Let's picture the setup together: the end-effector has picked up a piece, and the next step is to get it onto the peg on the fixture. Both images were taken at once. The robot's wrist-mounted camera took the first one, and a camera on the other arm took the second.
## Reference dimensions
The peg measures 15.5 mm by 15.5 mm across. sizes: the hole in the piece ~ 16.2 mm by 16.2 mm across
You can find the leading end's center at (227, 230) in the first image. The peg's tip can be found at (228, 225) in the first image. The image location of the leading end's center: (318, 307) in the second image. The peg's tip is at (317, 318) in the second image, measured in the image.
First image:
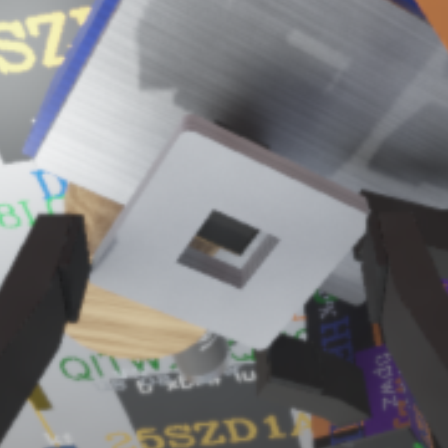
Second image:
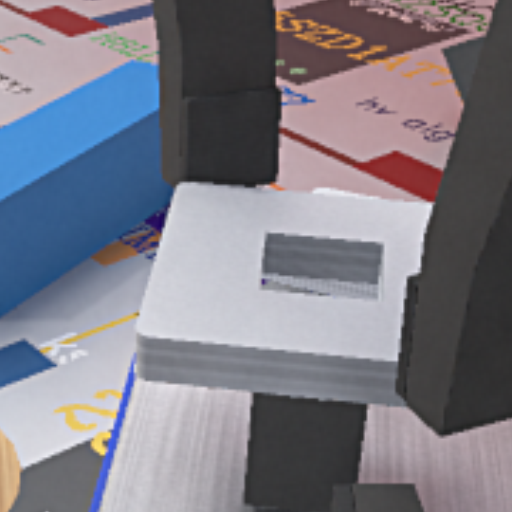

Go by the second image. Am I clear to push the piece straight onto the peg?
Yes. It's lined up and straight, so guide it straight on.
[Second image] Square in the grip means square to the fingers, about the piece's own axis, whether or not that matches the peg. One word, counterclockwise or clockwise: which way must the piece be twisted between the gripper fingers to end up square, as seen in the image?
counterclockwise
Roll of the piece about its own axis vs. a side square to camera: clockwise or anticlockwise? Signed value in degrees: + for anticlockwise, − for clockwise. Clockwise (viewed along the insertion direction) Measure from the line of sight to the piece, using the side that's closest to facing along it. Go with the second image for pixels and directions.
1
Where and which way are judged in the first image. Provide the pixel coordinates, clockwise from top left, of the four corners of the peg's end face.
(217, 195), (265, 217), (237, 254), (190, 233)
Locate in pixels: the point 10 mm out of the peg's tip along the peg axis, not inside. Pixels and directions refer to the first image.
(228, 256)
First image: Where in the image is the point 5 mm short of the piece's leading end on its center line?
(227, 245)
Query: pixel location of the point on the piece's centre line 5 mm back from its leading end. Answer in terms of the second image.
(321, 275)
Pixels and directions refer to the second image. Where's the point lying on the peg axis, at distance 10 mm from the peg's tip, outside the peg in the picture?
(324, 253)
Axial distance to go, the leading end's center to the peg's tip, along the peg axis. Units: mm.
1.6 mm
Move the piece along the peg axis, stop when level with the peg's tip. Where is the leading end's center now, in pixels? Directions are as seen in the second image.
(317, 318)
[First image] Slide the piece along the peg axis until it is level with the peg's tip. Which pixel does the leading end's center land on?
(227, 225)
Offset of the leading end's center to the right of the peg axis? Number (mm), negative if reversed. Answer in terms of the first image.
-0.1
